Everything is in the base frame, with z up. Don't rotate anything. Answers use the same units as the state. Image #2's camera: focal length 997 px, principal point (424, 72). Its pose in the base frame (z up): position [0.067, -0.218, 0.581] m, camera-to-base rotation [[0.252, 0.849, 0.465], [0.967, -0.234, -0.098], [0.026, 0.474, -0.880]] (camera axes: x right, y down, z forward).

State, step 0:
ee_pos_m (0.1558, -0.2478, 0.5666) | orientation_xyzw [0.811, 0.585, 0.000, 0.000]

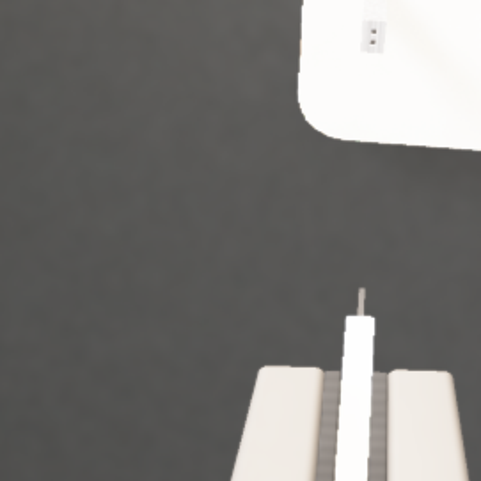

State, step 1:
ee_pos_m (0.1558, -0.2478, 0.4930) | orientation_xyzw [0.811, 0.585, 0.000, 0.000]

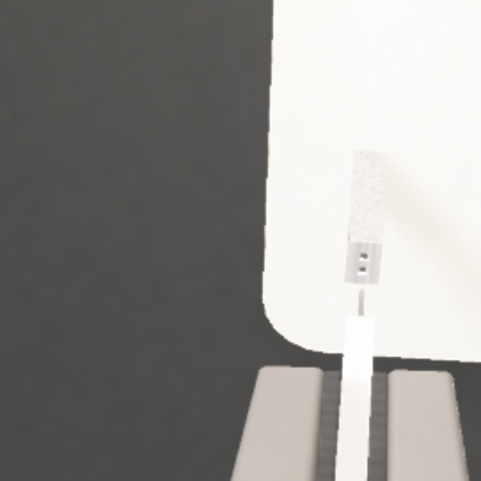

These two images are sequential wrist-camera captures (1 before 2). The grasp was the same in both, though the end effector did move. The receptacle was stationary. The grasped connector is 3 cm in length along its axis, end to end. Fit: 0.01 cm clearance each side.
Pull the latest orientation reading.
[0.811, 0.585, 0.000, 0.000]
